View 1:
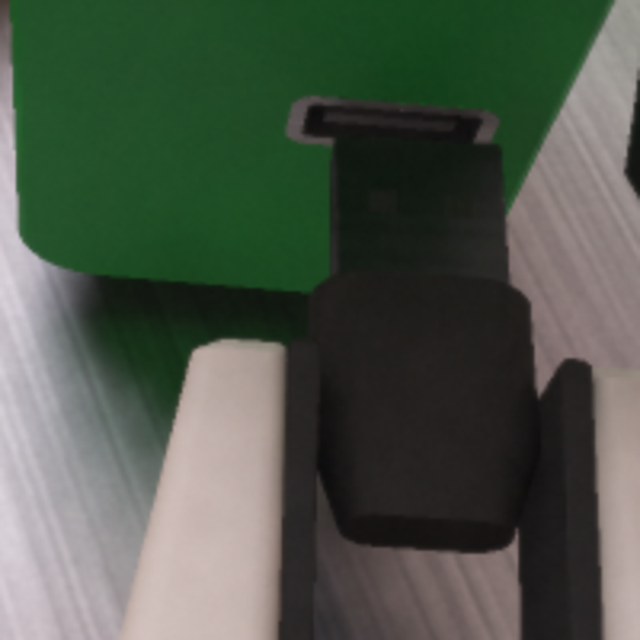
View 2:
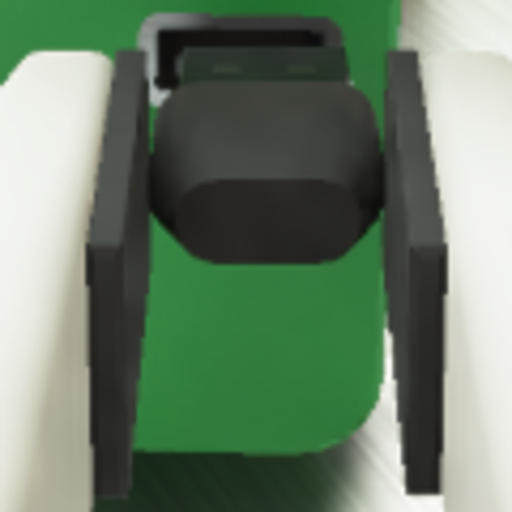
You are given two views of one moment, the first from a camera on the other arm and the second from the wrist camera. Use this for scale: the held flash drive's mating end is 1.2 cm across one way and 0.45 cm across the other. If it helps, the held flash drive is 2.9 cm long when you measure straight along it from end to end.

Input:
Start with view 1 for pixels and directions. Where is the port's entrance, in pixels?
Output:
(390, 126)
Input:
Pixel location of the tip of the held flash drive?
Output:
(414, 153)
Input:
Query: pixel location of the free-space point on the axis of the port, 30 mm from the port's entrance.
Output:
(388, 530)
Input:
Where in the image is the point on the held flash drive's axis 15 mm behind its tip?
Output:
(420, 336)
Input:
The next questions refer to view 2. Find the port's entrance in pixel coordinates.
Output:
(240, 61)
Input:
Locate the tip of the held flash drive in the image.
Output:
(264, 76)
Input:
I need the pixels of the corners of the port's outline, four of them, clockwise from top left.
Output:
(155, 27), (327, 31), (325, 95), (154, 91)
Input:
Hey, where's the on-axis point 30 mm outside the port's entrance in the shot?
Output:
(235, 263)
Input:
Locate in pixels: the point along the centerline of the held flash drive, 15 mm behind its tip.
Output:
(266, 143)
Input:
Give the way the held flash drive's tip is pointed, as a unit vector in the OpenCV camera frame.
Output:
[-0.01, -0.15, 0.99]
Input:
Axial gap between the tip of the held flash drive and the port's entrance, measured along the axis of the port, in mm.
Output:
2.0 mm
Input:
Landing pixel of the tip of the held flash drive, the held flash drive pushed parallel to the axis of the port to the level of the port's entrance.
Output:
(264, 64)
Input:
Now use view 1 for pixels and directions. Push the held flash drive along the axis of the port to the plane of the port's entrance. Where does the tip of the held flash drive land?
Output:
(414, 129)
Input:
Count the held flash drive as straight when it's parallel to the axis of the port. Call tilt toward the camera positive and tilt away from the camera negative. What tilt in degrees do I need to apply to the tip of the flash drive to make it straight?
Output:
+7°
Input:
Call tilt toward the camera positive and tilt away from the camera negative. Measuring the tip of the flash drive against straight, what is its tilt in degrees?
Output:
-7°
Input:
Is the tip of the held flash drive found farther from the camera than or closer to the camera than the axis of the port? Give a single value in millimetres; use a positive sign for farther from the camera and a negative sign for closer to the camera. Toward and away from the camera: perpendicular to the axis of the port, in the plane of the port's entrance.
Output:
0.5
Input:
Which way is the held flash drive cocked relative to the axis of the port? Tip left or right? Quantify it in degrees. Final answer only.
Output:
1 deg left
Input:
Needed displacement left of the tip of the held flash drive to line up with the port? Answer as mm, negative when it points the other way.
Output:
1.7
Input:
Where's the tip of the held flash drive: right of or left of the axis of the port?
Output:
right
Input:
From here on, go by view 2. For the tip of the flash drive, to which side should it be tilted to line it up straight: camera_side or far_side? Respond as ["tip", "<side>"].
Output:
["tip", "camera_side"]
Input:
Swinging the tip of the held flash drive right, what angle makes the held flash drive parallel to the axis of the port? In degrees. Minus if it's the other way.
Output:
0
